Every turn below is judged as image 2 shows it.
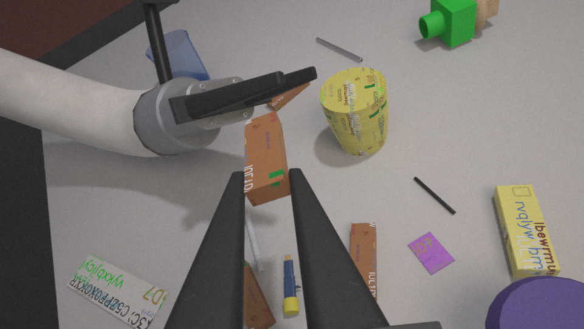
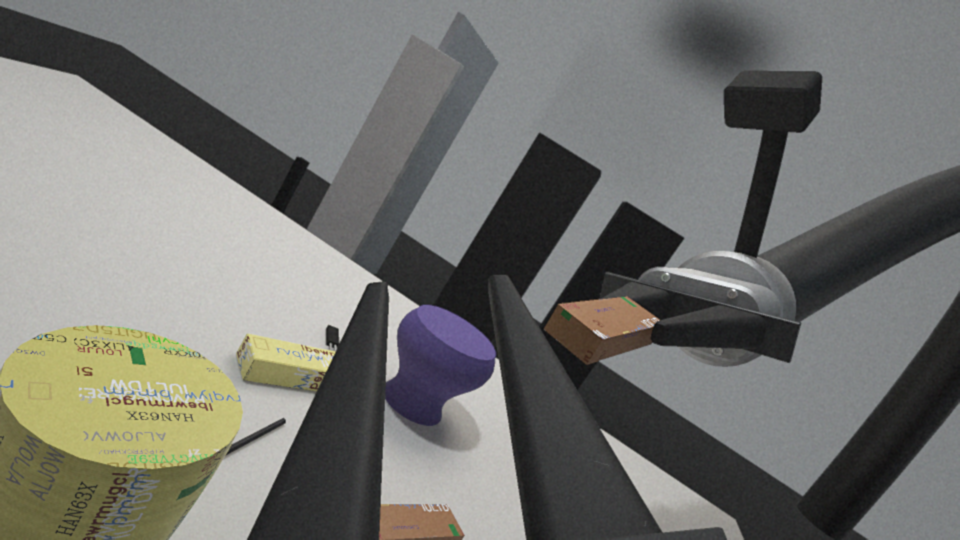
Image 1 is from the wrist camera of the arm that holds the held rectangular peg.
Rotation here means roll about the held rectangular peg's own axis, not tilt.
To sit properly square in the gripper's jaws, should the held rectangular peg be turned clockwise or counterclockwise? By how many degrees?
20 degrees counterclockwise
